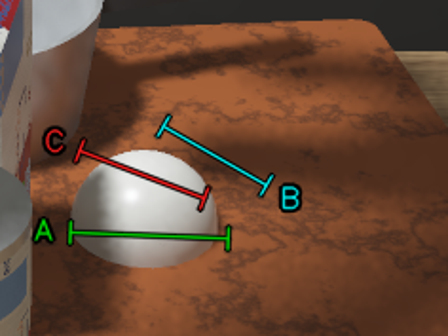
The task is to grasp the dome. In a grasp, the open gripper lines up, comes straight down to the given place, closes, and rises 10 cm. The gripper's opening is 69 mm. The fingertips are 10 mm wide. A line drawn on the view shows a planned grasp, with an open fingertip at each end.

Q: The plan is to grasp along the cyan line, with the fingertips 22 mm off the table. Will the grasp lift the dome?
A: No
